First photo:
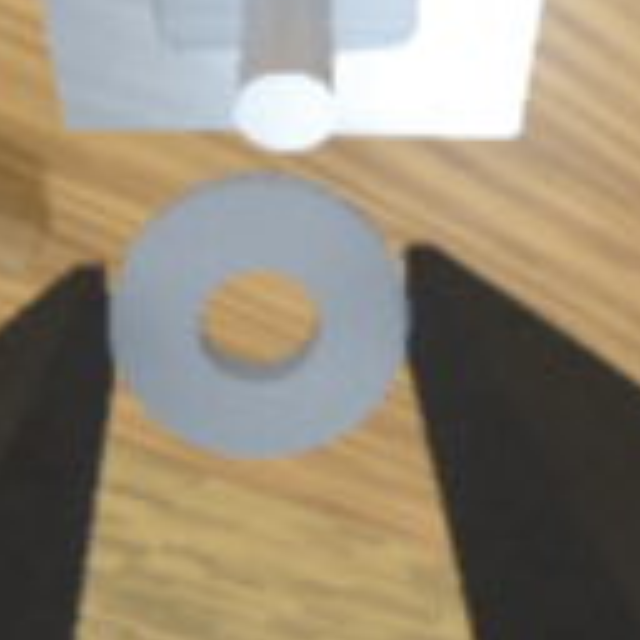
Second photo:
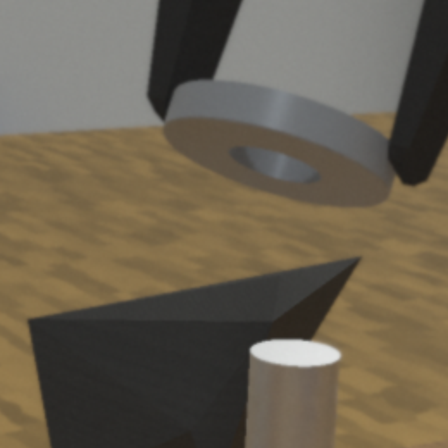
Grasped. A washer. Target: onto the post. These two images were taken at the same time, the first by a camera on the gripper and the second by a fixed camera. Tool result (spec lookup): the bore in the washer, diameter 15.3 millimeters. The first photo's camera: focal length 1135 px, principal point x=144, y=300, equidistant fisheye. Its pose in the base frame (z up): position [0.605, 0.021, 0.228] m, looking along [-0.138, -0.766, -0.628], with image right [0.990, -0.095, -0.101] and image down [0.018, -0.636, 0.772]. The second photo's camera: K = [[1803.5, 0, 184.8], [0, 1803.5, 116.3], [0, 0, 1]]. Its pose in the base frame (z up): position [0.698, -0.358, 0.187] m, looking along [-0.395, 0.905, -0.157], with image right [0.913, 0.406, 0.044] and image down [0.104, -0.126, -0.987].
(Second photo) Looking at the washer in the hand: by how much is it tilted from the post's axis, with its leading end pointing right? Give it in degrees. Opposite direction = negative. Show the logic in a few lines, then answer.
Leading end at x=274, y=165
10 mm back along its center line: x=292, y=107
If it were straight, that would be at x=277, y=102
The difference has a component of 14.1 px right
At about 6.3 px/mm, that's 14.1 / 6.3 = 2.2 mm
Its tail end leans asin(2.2 / 10) = 13° that way, so its leading end points left
=> -13
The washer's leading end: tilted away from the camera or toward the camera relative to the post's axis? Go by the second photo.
Toward
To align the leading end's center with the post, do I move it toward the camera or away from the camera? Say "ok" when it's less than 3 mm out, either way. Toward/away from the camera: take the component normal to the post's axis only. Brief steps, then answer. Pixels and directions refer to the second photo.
The second photo: leading end at x=274, y=165, post at x=295, y=352
The first photo: leading end at x=257, y=308, post at x=285, y=113
Let g be the gap along the axis, d the offset away from the second photo's camera, and s the offset to the right in the second photo
s ≈ -4.9 mm
In the second photo it looks 29.2 mm out along the axis: 0.96 g + 0.28 d = 29.2
In the first photo it looks 25.4 mm out along the axis: 0.66 g - 0.7 d - 0.28 s = 25.4
Solving: g = 31.7 mm, d = -4.4 mm
=> Away
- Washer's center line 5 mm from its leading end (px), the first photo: x=258, y=323
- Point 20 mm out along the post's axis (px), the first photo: x=283, y=212
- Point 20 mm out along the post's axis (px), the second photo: x=301, y=233
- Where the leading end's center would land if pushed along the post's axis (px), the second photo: x=264, y=358
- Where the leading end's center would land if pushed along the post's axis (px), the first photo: x=265, y=142
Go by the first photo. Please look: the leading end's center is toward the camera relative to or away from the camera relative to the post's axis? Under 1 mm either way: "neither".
Away
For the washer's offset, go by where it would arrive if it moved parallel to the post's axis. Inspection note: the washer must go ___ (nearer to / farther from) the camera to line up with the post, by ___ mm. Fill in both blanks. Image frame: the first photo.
Nearer to, 6.0 mm
